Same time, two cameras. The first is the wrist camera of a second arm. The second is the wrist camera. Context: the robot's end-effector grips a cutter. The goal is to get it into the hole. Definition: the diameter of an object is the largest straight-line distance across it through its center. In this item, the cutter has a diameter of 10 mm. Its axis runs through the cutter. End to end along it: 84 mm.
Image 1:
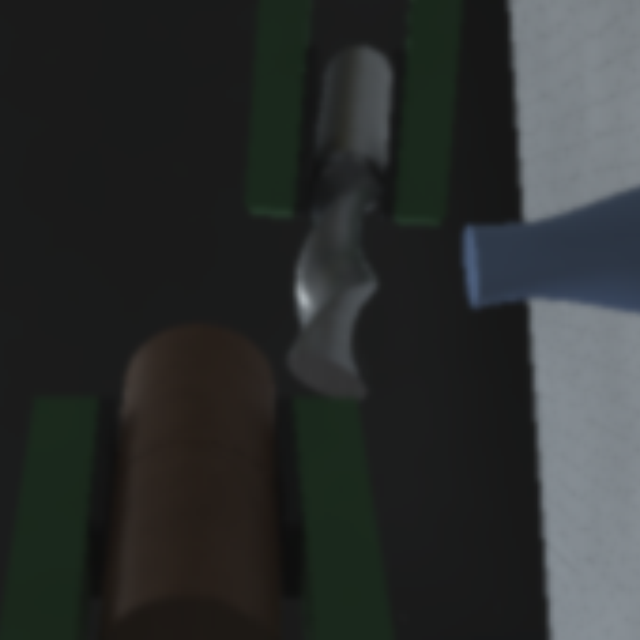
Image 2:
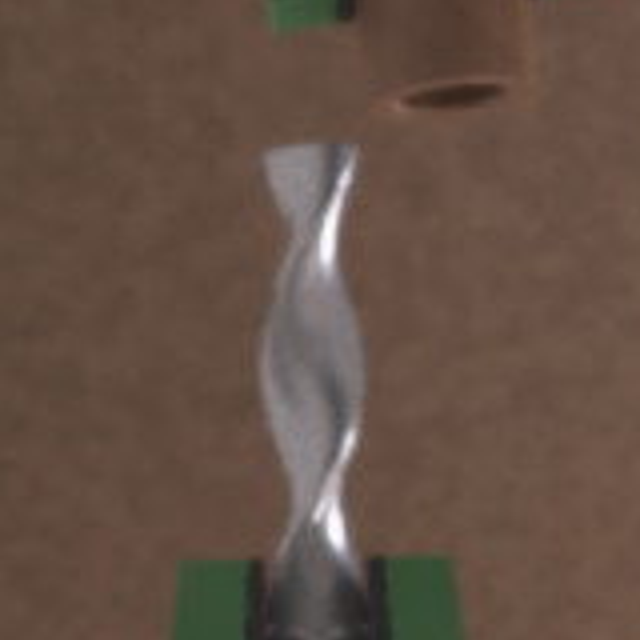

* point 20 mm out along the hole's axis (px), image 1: [203, 298]
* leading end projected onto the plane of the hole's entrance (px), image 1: [328, 392]
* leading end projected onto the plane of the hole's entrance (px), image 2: [305, 117]
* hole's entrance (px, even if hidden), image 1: [199, 388]
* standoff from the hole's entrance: 3 mm
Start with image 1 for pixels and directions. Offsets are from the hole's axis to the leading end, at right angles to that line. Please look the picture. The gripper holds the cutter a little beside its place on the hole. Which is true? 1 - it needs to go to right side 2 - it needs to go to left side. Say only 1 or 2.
2
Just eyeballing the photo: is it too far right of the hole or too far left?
It's too far right.
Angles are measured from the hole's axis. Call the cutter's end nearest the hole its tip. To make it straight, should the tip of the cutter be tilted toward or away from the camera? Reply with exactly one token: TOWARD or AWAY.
TOWARD
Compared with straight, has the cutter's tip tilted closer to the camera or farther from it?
Farther from the camera.
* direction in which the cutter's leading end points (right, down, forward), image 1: [-0.13, 0.60, -0.79]
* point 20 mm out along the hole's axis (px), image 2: [475, 306]
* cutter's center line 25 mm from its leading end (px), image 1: [338, 265]
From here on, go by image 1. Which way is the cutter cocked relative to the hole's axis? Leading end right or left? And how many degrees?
6° left
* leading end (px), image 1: [327, 377]
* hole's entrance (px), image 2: [451, 100]
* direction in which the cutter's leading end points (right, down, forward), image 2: [-0.02, -1.00, -0.02]
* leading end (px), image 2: [309, 151]
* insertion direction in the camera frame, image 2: [-0.12, -0.99, -0.05]
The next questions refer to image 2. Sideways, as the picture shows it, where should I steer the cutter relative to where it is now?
Further right
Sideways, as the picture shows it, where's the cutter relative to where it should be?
Too far left
